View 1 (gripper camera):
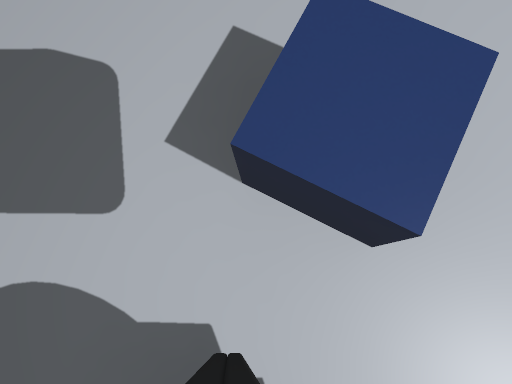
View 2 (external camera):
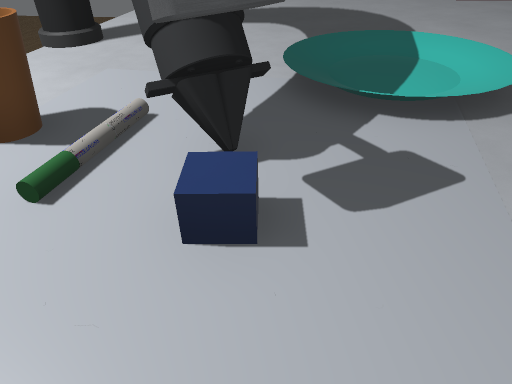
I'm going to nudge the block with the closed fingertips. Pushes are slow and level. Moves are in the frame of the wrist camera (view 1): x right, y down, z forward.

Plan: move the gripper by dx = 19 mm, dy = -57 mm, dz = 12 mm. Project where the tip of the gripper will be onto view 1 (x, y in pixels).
(304, 132)

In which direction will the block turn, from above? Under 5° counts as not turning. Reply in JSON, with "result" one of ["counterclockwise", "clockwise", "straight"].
{"result": "clockwise"}
